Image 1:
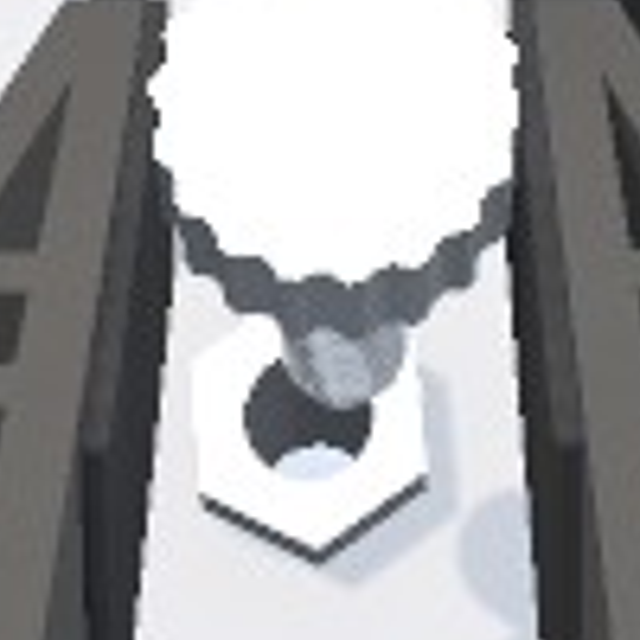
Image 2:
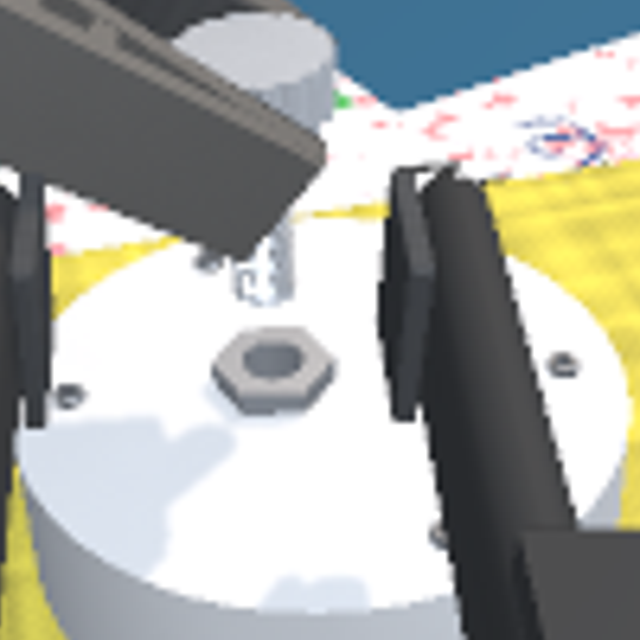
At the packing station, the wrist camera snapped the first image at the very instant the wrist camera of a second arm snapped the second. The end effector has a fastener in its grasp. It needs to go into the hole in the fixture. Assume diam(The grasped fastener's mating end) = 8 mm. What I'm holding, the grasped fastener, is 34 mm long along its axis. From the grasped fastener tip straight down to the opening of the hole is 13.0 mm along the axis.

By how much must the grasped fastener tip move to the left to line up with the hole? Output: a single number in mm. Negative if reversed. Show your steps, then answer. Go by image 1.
Tip at (343, 342), hole at (308, 415)
Gap along the axis ≈ 13.0 mm
Pushed straight in, it lands at (349, 416)
Its miss has a component of 40.5 px to the right
Scale that way ≈ 15.8 px/mm
Offset = 40.5 / 15.8 = 2.6 mm
Answer: 2.6

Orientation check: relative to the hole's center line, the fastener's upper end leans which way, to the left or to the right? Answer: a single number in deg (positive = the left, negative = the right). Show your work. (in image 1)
Tip at (343, 342)
30 mm back along its center line: (337, 132)
If it were straight, that would be at (328, 133)
The difference has a component of 8.9 px to the right
At about 19.22 px/mm, that's 8.9 / 19.22 = 0.5 mm
Its upper end leans asin(0.5 / 30) = 1° that way, so its tip points to the left
Answer: -1
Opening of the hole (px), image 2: (273, 359)
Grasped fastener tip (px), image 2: (265, 291)
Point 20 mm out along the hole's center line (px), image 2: (265, 233)
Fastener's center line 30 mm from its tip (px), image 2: (251, 81)
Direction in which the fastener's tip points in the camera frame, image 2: [0.08, 0.82, 0.57]
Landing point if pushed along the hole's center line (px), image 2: (270, 372)
